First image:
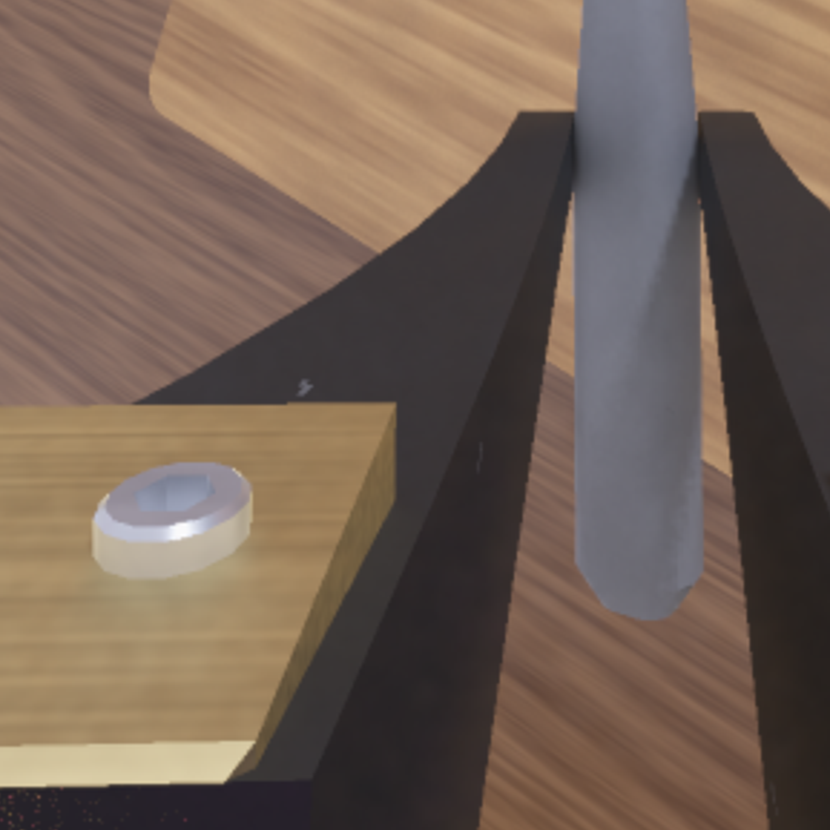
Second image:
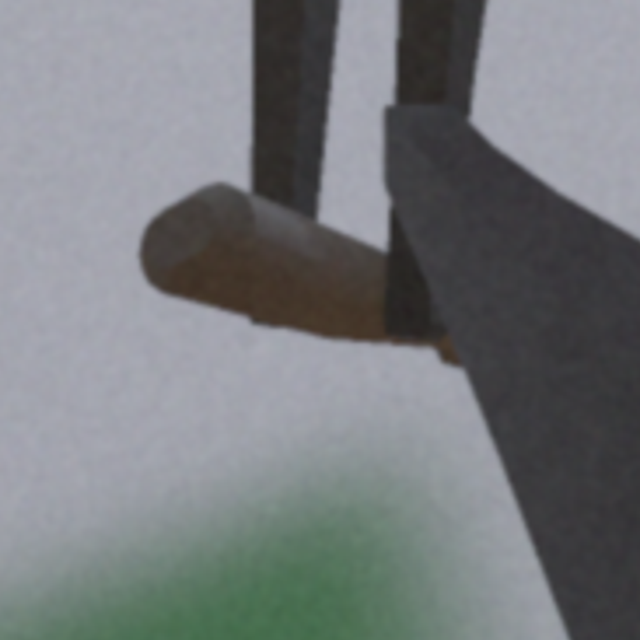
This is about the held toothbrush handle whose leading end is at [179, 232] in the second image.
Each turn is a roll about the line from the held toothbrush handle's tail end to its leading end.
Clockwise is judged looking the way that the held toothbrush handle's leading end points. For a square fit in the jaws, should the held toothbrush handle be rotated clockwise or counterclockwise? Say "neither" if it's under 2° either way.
counterclockwise
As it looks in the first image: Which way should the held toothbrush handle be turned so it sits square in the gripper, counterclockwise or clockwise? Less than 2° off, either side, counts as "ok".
counterclockwise
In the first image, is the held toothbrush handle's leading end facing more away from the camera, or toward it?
away
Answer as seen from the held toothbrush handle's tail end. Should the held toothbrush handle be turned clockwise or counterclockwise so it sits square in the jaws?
counterclockwise
